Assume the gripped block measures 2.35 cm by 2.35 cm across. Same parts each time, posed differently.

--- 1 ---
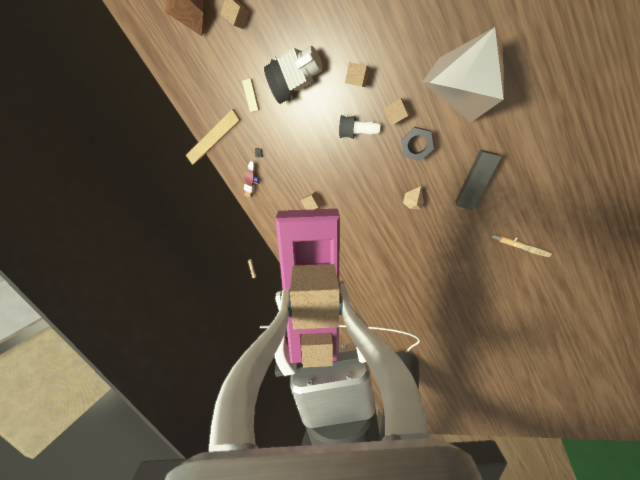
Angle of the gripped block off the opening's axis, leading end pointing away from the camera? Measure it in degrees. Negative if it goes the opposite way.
0
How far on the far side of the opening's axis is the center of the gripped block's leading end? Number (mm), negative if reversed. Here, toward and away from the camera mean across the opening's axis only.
0.0
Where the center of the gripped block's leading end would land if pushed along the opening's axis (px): (313,257)

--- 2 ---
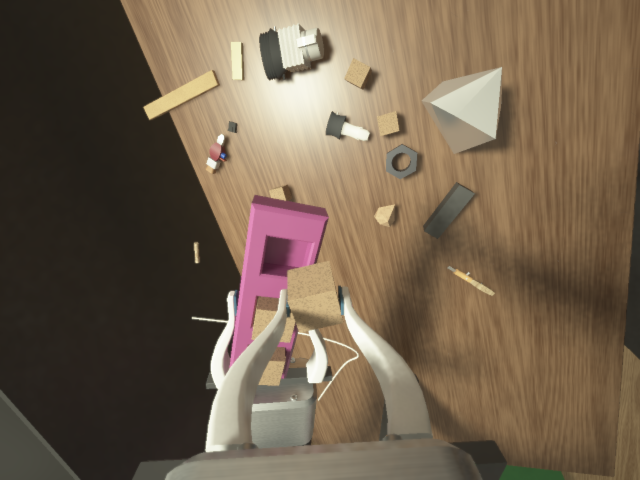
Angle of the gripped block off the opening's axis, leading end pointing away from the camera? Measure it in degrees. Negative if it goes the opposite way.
-5
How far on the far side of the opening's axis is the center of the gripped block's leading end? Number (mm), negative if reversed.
13.1
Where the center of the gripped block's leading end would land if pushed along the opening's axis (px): (312,276)

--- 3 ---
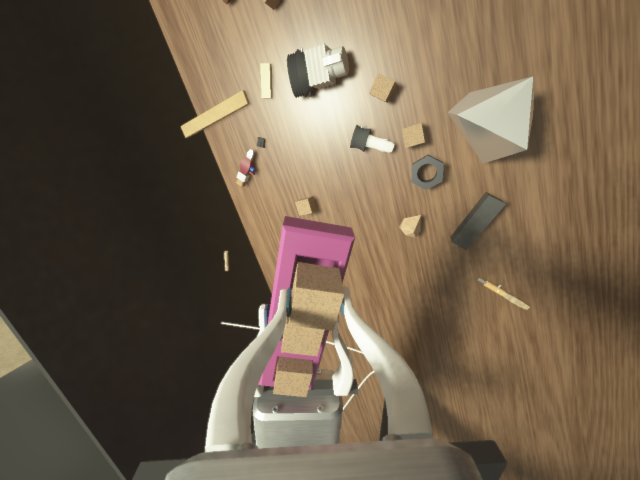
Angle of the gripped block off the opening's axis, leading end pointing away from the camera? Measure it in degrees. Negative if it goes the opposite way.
0
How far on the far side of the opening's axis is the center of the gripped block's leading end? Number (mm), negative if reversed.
0.3
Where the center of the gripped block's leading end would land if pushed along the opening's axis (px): (314,277)

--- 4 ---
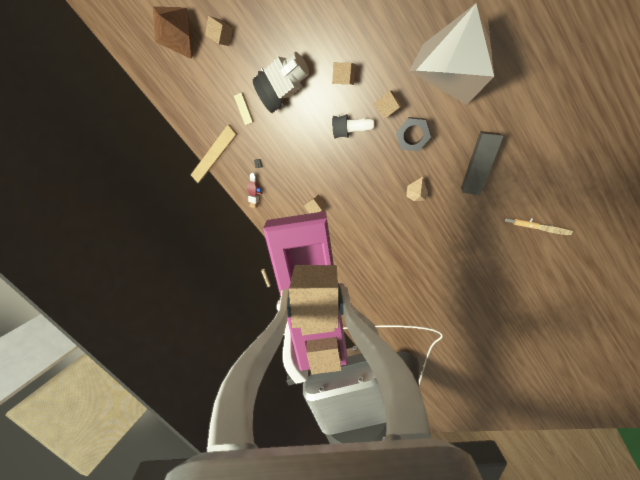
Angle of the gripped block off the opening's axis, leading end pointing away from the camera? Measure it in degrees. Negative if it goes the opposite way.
2
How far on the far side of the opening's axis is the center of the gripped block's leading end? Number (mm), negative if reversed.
-1.8
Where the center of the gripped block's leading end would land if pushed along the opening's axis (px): (315,261)

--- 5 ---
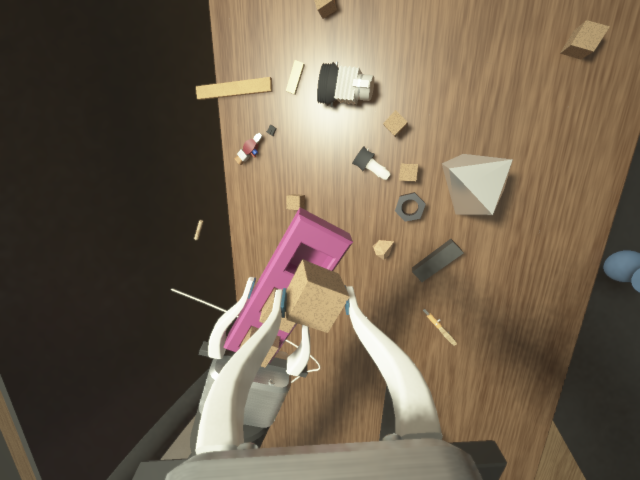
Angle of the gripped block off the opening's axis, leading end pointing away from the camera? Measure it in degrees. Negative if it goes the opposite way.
4
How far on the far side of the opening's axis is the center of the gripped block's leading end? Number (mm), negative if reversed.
-5.5
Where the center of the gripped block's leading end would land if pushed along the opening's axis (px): (311,258)

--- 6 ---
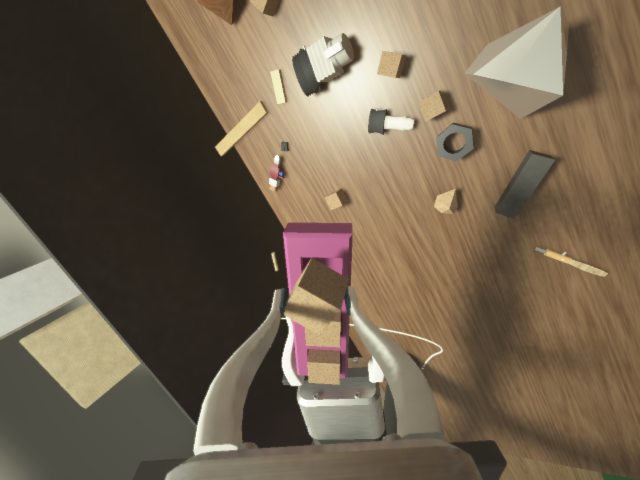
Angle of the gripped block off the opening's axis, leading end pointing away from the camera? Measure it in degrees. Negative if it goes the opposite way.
-5
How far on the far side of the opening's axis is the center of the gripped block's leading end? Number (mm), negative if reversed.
-5.7
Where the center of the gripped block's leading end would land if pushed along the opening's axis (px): (322,267)

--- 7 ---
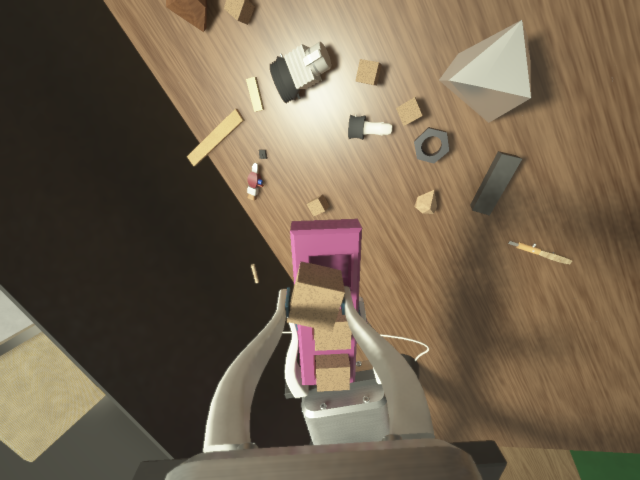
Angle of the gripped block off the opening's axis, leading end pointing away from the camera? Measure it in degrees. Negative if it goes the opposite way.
5
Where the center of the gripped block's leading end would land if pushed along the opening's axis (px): (315,275)
